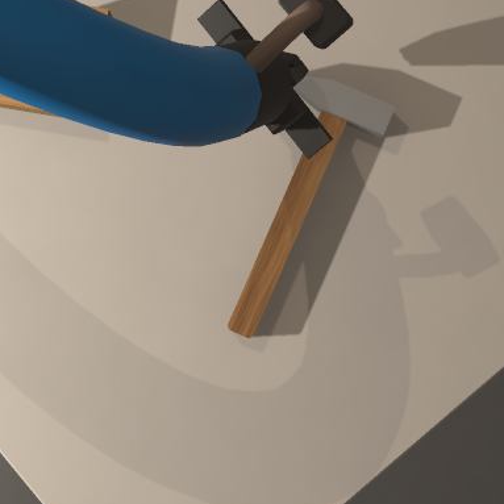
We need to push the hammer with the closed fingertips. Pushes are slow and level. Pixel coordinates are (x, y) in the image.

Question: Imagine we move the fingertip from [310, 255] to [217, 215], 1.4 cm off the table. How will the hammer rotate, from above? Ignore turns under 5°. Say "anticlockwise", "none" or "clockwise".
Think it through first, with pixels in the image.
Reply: In the image, it goes mostly left.
The center of mass is at [337, 117].
The push's line passes below the center of mass.
Pushing left, below the center of mass, turns it clockwise.
Answer: clockwise
